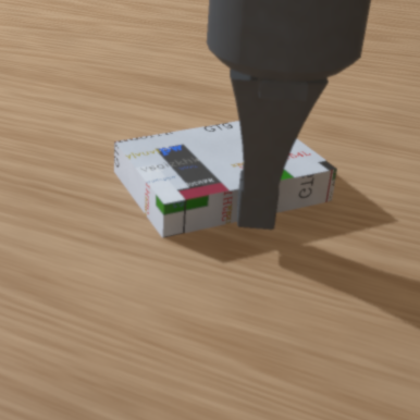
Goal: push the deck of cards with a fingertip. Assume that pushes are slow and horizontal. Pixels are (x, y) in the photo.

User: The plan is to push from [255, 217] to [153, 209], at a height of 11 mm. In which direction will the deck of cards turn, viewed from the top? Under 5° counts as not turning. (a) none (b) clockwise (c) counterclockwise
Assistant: b
